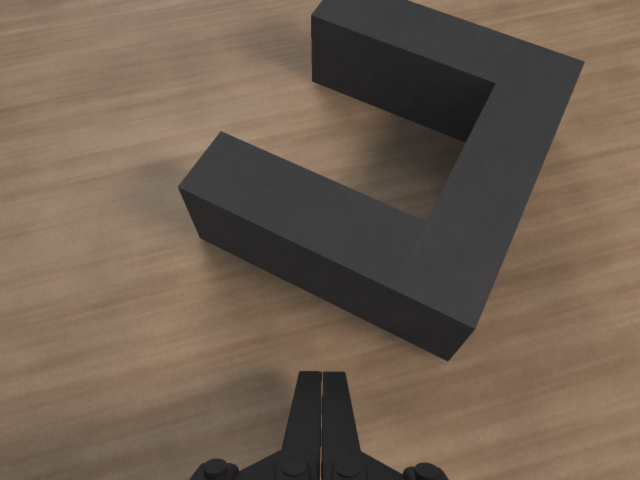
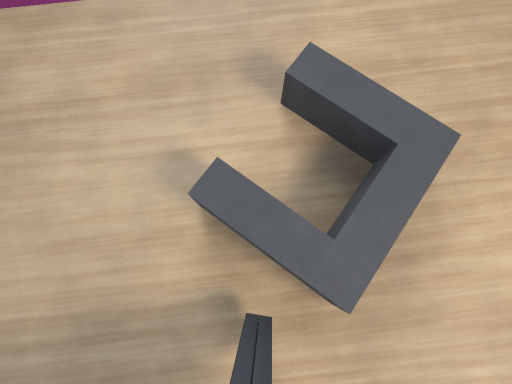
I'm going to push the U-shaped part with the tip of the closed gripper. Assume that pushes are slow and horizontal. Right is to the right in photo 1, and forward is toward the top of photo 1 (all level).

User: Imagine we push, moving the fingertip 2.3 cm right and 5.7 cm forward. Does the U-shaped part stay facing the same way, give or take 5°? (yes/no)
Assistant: yes

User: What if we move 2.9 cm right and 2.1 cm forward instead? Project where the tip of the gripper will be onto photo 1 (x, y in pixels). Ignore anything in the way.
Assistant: (418, 335)
